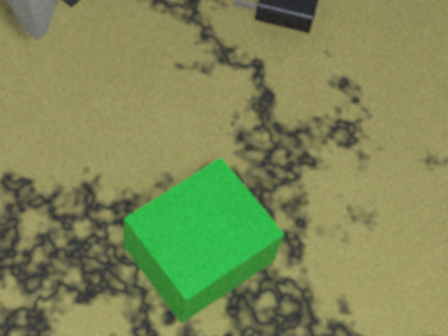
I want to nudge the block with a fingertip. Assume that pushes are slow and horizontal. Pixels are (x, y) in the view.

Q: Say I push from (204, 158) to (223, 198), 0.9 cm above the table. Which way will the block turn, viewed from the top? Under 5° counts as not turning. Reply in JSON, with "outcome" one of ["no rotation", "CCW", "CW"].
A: {"outcome": "CW"}
